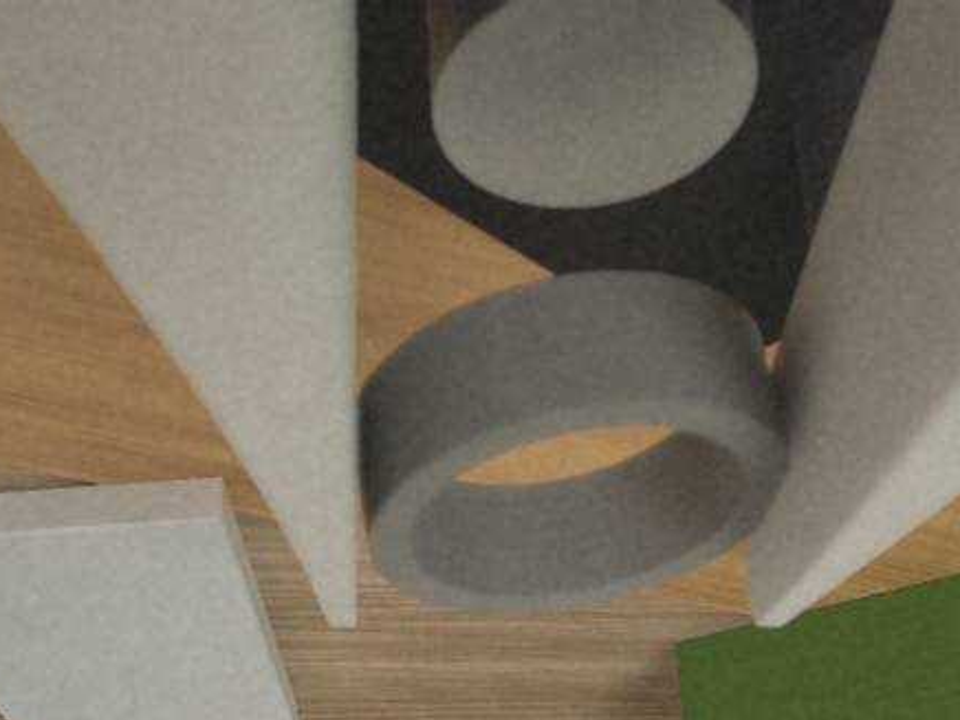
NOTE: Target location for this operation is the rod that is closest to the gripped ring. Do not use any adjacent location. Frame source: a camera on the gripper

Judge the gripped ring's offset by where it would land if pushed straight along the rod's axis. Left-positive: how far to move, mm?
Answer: -5 mm

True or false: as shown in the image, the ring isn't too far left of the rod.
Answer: False

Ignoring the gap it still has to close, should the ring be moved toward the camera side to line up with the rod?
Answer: Yes

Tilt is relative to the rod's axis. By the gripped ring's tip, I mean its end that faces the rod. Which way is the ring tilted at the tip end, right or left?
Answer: Left

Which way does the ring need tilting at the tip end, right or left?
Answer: Right
